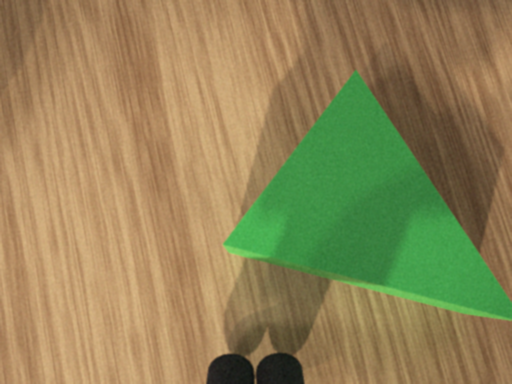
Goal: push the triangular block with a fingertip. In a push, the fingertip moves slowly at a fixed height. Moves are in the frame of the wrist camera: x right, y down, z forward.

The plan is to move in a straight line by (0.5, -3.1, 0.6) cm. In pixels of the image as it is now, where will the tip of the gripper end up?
(275, 229)

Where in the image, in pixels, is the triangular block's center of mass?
(352, 216)

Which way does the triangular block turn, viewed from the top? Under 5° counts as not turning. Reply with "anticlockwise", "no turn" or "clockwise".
clockwise

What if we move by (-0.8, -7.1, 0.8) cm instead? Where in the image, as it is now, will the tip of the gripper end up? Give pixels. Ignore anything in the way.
(222, 56)

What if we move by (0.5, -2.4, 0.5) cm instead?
(275, 257)
